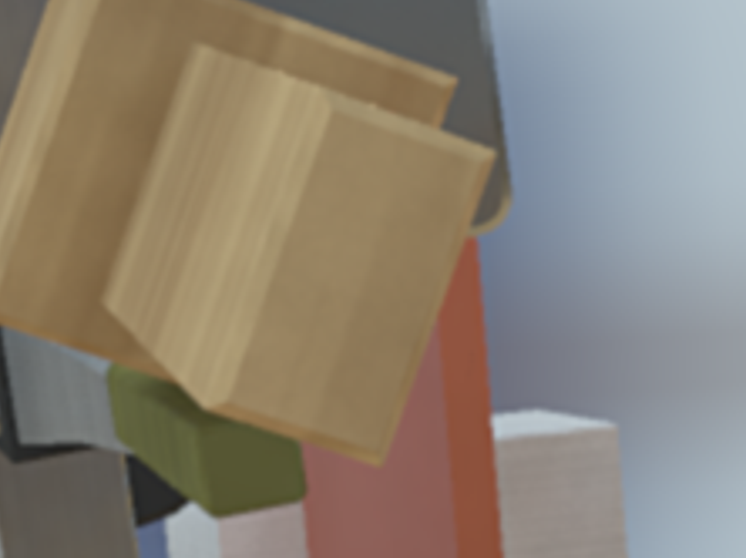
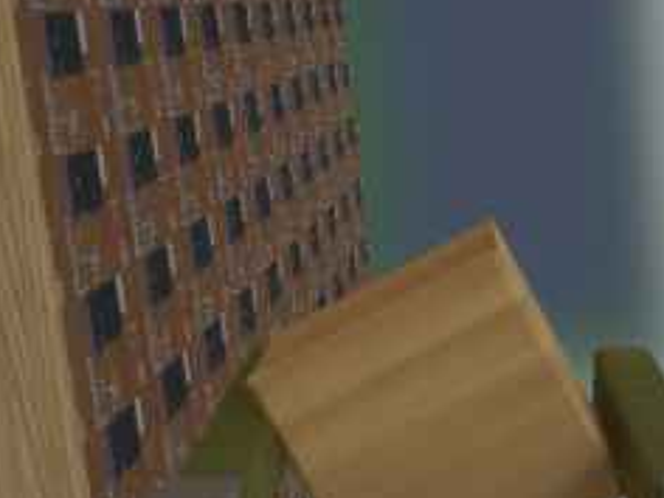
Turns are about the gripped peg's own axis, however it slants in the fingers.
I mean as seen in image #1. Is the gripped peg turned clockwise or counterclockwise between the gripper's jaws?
Clockwise
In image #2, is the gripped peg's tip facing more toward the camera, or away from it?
Away
